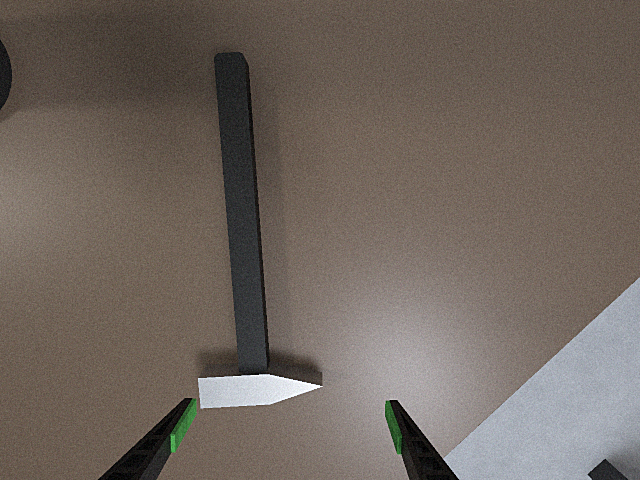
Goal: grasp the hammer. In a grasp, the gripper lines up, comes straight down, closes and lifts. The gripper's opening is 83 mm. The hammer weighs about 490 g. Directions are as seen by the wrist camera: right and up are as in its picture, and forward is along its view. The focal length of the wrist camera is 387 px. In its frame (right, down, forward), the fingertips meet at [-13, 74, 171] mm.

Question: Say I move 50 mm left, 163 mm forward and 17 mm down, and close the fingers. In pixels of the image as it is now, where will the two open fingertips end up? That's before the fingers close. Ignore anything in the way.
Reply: [198, 344] and [295, 345]

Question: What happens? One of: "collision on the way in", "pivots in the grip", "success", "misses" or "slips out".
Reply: success

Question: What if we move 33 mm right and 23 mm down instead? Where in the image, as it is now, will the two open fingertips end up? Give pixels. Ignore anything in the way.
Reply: [271, 457] and [458, 459]

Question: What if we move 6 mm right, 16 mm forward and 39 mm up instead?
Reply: [218, 311] and [391, 313]

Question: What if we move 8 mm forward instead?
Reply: [202, 398] and [382, 400]

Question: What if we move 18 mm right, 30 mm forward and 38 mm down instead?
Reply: [251, 454] and [410, 455]

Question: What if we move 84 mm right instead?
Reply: [386, 406] and [573, 407]

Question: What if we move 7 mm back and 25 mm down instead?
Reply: [191, 472] and [387, 474]

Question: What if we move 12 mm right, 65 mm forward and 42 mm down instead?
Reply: [251, 428] and [387, 429]

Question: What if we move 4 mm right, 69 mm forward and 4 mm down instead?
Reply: [238, 364] and [372, 365]
